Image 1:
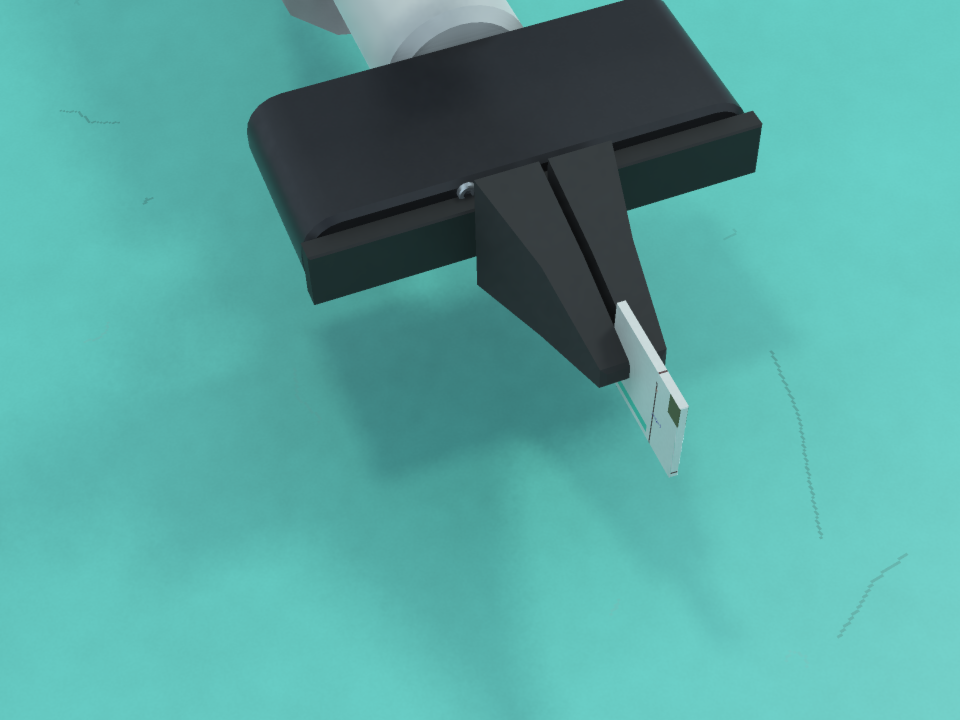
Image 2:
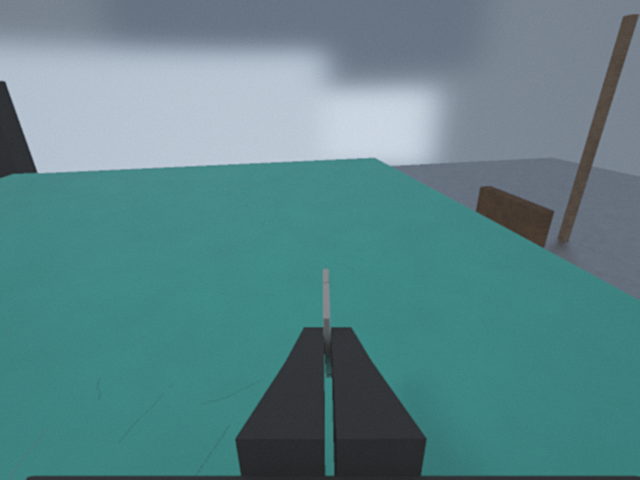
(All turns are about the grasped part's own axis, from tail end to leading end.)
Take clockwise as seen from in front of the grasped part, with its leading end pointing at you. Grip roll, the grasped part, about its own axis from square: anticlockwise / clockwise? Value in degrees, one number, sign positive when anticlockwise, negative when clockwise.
-2

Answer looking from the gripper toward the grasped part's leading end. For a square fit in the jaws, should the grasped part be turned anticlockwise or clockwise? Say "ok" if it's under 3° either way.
ok

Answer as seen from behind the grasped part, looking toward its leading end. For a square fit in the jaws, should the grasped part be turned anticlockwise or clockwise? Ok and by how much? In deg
2° clockwise
